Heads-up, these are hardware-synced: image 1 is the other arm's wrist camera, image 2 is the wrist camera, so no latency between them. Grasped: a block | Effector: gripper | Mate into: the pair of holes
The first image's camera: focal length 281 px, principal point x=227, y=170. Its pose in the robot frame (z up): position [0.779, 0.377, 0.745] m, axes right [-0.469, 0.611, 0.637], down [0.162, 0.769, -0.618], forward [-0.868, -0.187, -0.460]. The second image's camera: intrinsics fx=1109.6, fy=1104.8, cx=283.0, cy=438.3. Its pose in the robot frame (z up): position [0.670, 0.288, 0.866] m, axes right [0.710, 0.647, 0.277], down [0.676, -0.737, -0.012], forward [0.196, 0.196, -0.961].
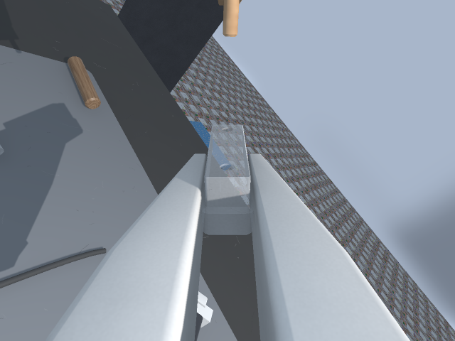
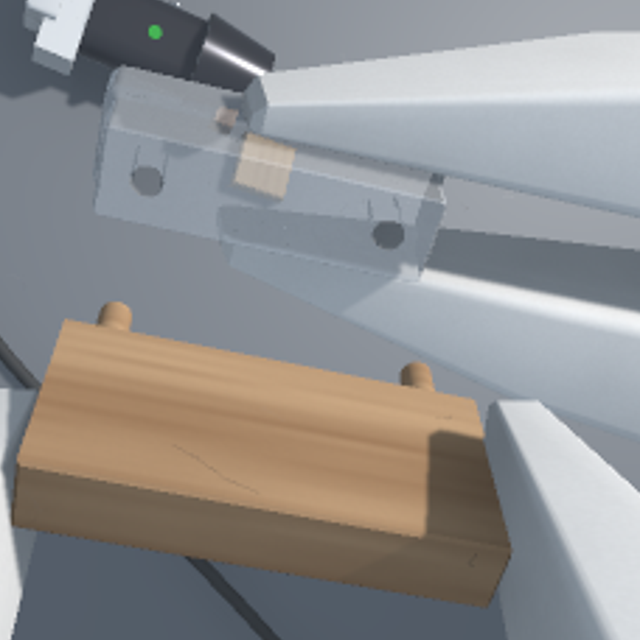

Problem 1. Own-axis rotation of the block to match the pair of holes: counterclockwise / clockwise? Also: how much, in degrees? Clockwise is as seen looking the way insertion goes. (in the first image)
clockwise, 1 degree

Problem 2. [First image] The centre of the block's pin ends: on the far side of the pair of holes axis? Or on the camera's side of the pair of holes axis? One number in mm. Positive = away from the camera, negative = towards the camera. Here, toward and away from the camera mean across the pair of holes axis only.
+0.3

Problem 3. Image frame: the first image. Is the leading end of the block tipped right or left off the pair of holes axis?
left

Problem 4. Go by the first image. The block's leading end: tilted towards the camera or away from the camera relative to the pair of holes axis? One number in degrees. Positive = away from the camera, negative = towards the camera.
-1

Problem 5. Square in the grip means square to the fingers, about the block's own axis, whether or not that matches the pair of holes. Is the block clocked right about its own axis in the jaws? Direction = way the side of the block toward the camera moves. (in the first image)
no
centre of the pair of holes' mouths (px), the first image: x=227, y=145
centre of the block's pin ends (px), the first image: x=228, y=35
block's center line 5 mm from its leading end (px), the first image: x=229, y=19
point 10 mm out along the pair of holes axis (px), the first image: x=227, y=121
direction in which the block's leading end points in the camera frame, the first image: [-0.04, 0.89, 0.44]
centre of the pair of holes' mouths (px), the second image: x=269, y=208
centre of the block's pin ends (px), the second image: x=268, y=343
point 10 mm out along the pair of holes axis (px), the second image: x=269, y=237
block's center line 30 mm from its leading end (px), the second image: x=265, y=484
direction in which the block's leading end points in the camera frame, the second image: [0.00, -0.56, 0.83]
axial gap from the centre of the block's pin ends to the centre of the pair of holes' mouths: 40.5 mm
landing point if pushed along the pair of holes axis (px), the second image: x=268, y=206
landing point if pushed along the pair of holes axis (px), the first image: x=228, y=145
